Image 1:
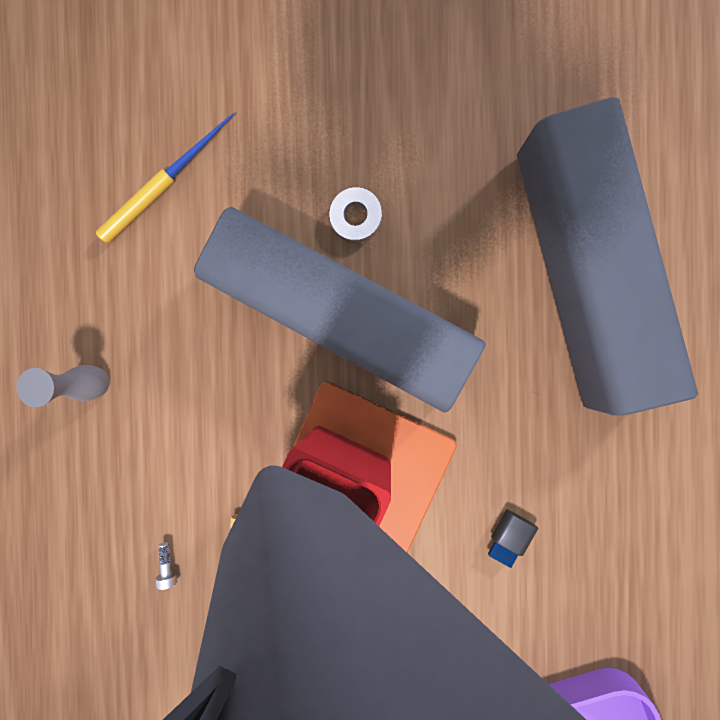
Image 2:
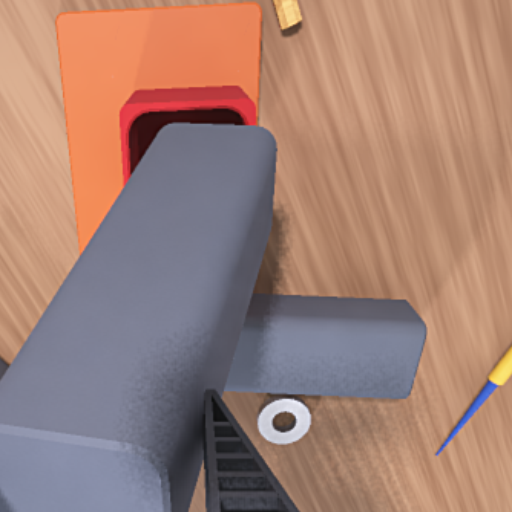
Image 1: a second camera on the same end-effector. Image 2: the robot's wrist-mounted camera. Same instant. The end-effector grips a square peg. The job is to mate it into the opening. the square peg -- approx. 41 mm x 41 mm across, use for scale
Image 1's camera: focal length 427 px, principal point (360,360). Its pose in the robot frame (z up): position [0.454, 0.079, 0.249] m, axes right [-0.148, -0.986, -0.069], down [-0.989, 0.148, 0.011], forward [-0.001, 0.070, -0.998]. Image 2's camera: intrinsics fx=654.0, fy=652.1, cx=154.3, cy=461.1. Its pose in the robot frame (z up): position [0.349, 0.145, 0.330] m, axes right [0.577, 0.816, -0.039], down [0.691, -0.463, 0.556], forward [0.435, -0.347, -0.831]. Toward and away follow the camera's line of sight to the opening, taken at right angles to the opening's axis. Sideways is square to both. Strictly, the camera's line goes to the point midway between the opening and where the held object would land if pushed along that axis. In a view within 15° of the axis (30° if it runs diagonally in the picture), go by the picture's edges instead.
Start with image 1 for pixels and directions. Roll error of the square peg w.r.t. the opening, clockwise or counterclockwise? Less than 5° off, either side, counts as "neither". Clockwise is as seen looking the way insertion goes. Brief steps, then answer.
Across its tip, its midline runs from (242,510) to (333,547)
Matched to the opening, that would run from (242,511) to (333,546)
So it's rolled about 1° clockwise
Answer: neither
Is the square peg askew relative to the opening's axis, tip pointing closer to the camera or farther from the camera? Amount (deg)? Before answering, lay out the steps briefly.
Tip at (288,529)
50 mm back along its center line: (303,578)
If it were straight, that would be at (245,604)
The difference has a component of 43.7 px closer to the camera
At about 3.55 px/mm, that's 43.7 / 3.55 = 12.3 mm
Its tail end leans asin(12.3 / 50) = 14° that way, so its tip points farther from the camera
Answer: 14° farther
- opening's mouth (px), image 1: (319,520)
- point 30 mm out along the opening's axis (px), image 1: (305,552)
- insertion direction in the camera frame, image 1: [0.07, -0.01, 1.00]
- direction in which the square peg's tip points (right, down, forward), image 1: [-0.24, 0.11, 0.96]
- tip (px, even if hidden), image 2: (215,184)
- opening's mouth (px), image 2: (188,175)
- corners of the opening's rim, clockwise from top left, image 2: (126,112), (248,107), (244,232), (134,235)
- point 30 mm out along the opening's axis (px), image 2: (188,192)
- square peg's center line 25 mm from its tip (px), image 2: (200,219)
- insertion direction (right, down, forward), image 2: [0.04, -0.56, 0.83]
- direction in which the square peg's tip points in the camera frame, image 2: [0.26, -0.72, 0.64]
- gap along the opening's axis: 19.4 mm
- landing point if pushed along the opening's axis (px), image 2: (213,174)
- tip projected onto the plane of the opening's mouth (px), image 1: (299,511)
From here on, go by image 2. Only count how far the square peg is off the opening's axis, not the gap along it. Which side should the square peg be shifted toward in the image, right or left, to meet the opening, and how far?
Left, 9.6 mm
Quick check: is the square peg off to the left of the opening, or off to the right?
It's off to the right.
